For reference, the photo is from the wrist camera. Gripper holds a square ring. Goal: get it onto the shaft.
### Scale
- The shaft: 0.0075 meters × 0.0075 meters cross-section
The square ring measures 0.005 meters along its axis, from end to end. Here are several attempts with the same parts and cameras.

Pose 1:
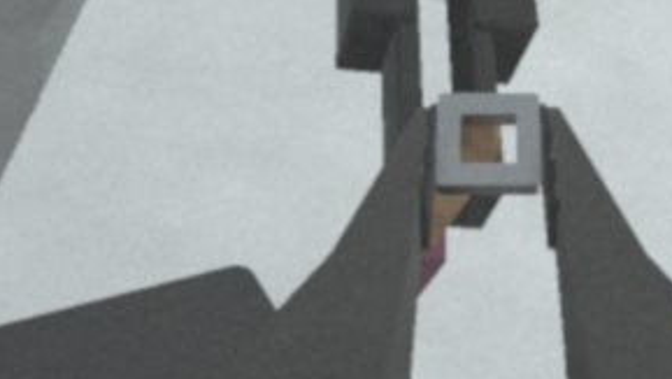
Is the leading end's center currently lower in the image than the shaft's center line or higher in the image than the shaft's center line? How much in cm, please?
0.51 cm lower
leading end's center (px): (488, 149)
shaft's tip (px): (482, 131)
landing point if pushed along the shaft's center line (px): (484, 155)

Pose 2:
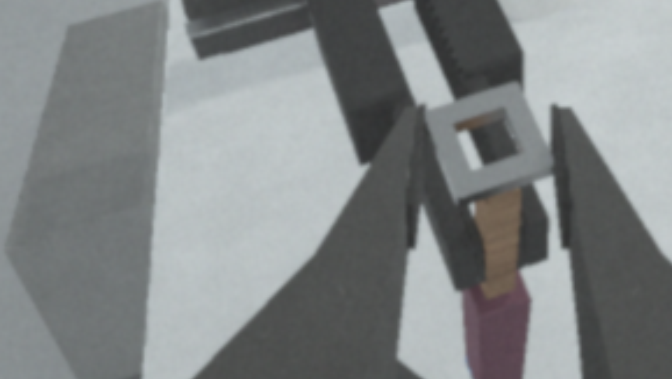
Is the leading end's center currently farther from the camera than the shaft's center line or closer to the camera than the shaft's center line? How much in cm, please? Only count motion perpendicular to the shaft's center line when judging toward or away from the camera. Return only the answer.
0.15 cm farther
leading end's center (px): (488, 149)
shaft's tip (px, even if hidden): (497, 179)
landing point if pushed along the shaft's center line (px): (488, 172)

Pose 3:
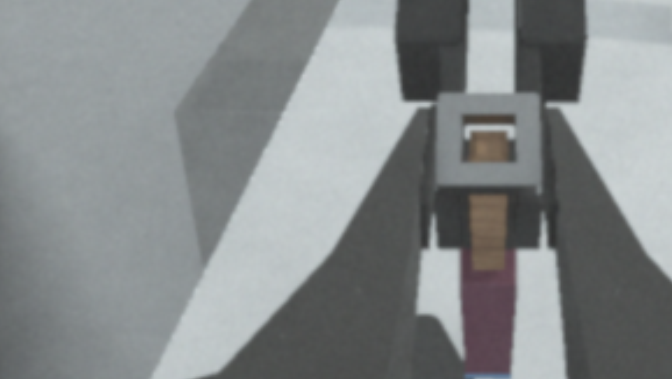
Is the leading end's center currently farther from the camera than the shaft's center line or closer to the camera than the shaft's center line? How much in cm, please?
0.15 cm closer
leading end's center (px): (488, 149)
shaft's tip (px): (488, 143)
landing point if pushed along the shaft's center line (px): (488, 150)

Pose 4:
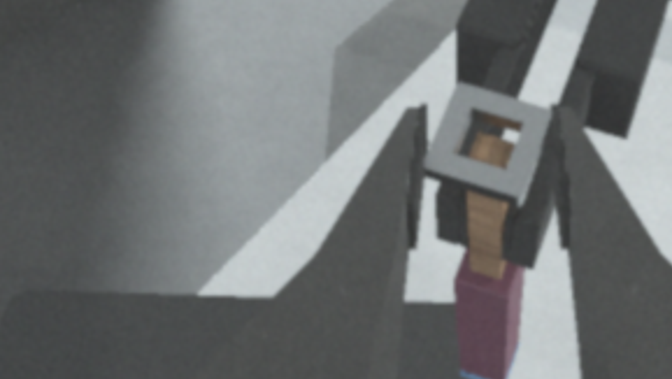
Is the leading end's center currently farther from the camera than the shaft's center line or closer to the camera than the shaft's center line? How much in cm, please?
0.01 cm farther
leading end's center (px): (488, 149)
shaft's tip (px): (490, 149)
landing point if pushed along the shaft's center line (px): (488, 149)

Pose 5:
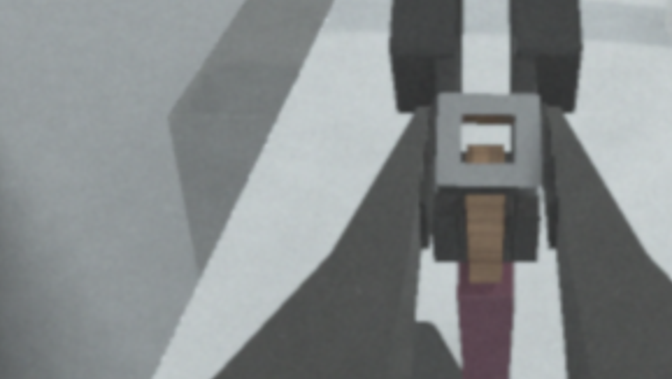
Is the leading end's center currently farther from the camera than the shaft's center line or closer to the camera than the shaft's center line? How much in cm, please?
0.16 cm farther
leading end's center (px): (488, 149)
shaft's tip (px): (485, 158)
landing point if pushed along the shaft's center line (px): (488, 151)

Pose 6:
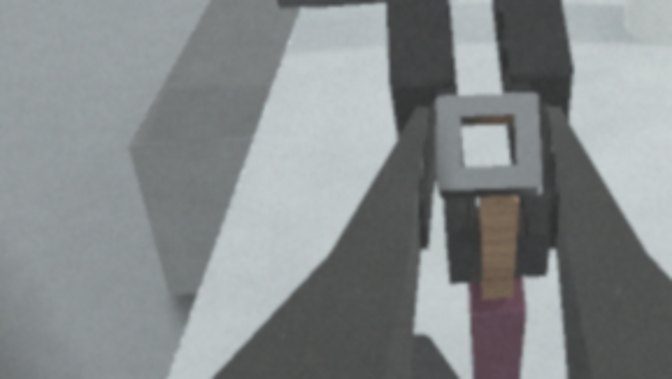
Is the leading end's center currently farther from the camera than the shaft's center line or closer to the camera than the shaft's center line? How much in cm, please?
0.10 cm farther
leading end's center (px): (489, 150)
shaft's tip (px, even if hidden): (498, 185)
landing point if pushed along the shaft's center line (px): (489, 180)

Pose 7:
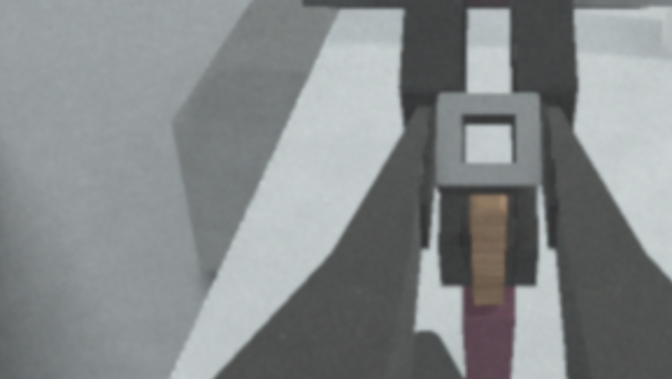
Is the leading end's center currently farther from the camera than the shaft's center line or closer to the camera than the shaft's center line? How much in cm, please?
0.00 cm
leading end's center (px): (488, 149)
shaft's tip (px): (488, 196)
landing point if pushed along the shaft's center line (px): (488, 196)
